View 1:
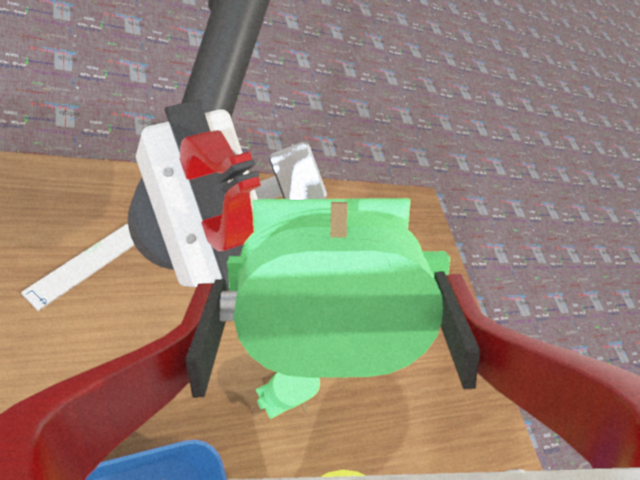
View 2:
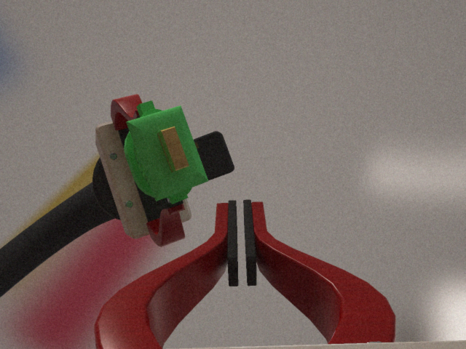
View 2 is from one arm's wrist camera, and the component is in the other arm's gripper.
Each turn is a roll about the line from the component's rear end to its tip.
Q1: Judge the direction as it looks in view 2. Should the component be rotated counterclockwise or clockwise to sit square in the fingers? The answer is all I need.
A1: clockwise
